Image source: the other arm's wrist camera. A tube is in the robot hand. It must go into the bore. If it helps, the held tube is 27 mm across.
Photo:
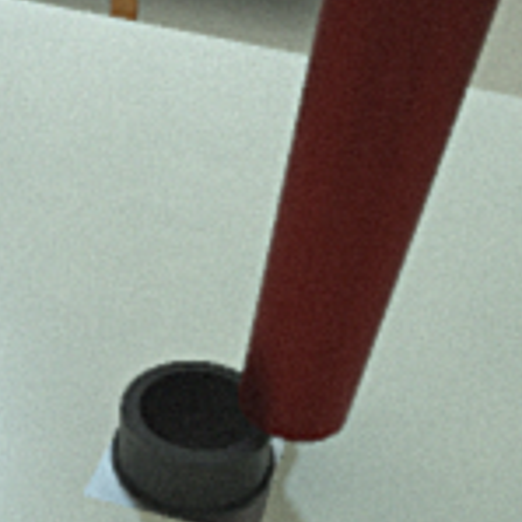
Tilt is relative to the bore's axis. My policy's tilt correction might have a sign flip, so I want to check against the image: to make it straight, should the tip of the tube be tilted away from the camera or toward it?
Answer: The tip should be tilted toward the camera.

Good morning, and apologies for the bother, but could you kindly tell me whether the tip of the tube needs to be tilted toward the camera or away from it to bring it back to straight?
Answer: Toward

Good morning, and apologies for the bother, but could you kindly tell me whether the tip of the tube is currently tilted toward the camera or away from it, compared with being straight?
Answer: Away

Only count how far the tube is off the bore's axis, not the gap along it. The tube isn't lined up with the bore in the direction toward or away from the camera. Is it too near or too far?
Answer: Too far

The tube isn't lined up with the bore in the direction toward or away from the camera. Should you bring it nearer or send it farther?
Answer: Nearer

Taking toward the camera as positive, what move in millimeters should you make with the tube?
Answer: 3.4 mm

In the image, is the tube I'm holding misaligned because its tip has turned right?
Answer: No

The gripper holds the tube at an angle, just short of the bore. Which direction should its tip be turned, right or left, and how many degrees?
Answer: Right, 2.3 degrees

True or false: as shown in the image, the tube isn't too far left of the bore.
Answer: True

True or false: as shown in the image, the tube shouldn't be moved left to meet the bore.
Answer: False

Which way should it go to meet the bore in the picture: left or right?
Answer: Left
